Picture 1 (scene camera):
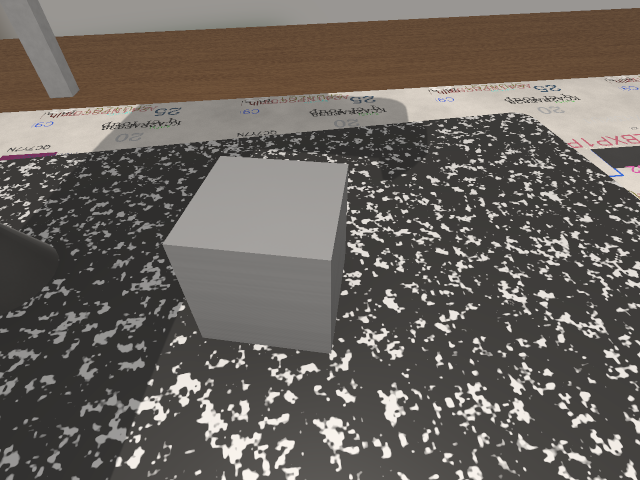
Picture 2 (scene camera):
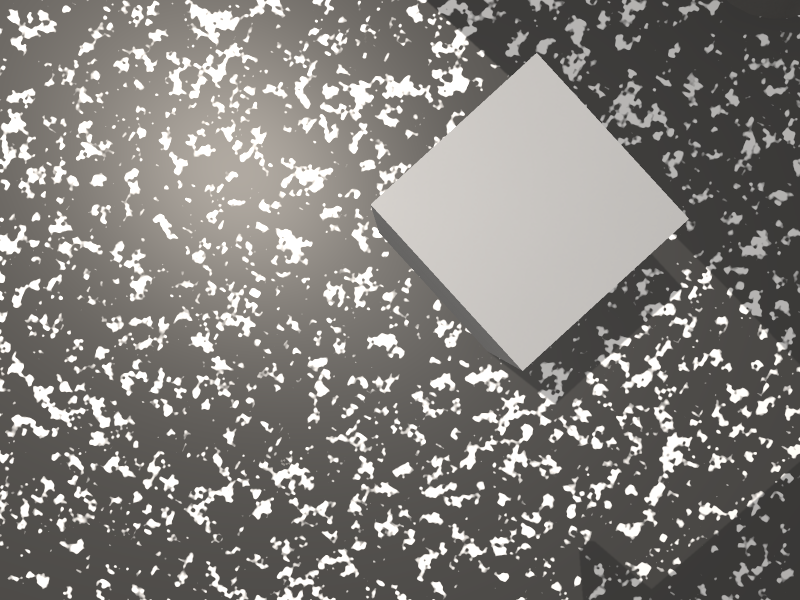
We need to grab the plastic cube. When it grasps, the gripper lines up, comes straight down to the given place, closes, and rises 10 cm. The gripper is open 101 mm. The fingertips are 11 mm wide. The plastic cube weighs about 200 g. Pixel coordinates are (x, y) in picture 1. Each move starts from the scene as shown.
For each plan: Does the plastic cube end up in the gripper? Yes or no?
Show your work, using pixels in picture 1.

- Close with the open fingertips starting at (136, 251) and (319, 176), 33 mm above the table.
Way in: clear.
The fingers overlap it by 28 mm from their tips.
They meet a corner or a slope.
That's too steep for friction to hold.
Answer: No

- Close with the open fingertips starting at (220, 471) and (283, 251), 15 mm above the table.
Way in: a finger hits the plastic cube at (264, 176).
Answer: No

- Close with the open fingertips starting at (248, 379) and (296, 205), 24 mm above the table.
Way in: clear.
The fingers overlap it by 37 mm from their tips.
Width at the pads: 60 mm
Once gripped, the pads press on it head-on.
Weight: about 200 g
Center of mass: (274, 252), 3 mm horizontally from the middle of where it's gripped
The pads can hold that.
Answer: Yes

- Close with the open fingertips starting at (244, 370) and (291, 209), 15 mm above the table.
Way in: clear.
The fingers overlap it by 45 mm from their tips.
Width at the pads: 60 mm
Once gripped, the pads press on it head-on.
Weight: about 200 g
Center of mass: (274, 252), 3 mm horizontally from the middle of where it's gripped
The pads can hold that.
Answer: Yes

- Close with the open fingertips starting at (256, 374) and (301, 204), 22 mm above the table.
Way in: clear.
The fingers overlap it by 38 mm from their tips.
Width at the pads: 60 mm
Once gripped, the pads press on it head-on.
Weight: about 200 g
Center of mass: (274, 252), 5 mm horizontally from the middle of where it's gripped
The pads can hold that.
Answer: Yes

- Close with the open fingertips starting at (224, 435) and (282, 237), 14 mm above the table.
Way in: a finger hits the plastic cube at (264, 161).
Answer: No
